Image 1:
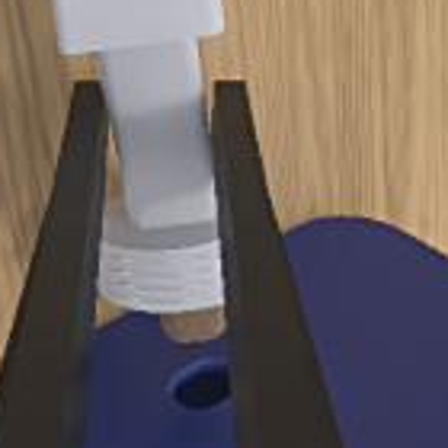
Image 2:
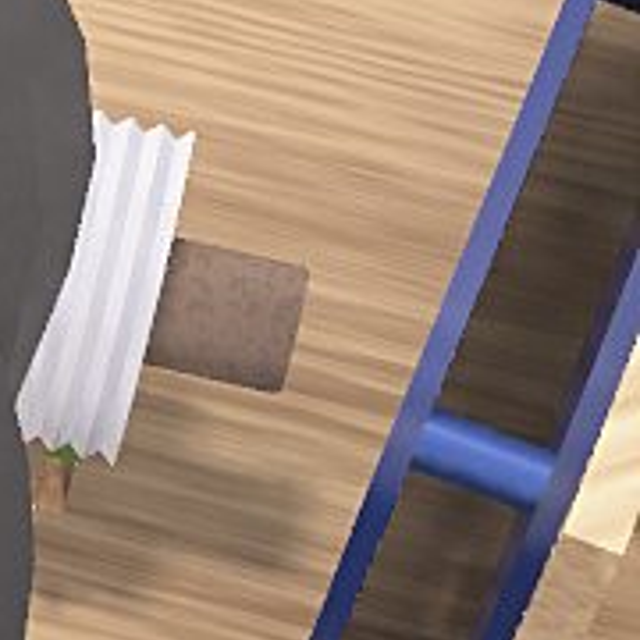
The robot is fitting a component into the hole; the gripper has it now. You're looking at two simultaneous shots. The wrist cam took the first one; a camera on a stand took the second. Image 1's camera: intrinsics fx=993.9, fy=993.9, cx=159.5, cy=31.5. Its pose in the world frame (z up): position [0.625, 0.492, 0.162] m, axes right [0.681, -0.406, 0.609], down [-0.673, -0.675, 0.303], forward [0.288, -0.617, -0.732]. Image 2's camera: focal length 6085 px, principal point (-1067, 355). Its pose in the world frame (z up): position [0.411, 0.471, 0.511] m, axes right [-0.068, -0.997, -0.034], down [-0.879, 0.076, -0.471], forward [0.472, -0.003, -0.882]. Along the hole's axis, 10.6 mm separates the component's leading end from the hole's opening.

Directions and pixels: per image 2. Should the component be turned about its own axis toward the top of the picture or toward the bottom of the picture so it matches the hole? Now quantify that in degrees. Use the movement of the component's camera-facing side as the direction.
up, 38°

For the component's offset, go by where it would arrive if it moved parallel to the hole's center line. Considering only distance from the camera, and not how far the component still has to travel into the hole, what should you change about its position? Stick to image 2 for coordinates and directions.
Move it closer to the camera

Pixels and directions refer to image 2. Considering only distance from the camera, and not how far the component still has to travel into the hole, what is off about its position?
It is too far from the camera

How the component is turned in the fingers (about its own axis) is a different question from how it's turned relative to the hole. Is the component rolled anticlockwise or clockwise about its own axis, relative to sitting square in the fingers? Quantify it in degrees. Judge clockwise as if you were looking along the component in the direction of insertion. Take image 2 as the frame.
anticlockwise, 1°

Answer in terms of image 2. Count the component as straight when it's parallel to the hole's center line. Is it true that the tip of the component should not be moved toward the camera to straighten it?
No

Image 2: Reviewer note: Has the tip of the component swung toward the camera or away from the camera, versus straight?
The tip has swung 5° away from the camera.

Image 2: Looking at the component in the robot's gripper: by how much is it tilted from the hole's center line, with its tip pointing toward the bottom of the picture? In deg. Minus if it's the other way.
-8

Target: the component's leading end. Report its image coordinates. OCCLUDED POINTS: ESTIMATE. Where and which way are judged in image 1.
(195, 323)

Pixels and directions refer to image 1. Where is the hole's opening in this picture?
(205, 383)

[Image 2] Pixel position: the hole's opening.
(421, 364)

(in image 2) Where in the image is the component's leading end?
(294, 331)

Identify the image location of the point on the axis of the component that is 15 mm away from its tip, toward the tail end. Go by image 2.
(116, 290)

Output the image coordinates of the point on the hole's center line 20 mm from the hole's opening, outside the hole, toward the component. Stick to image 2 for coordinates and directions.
(191, 277)

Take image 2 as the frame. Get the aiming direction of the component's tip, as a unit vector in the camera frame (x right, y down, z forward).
[0.96, 0.23, -0.15]

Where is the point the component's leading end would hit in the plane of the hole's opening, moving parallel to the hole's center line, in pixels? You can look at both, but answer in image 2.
(416, 377)

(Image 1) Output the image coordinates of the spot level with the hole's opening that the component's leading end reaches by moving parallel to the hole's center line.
(196, 374)
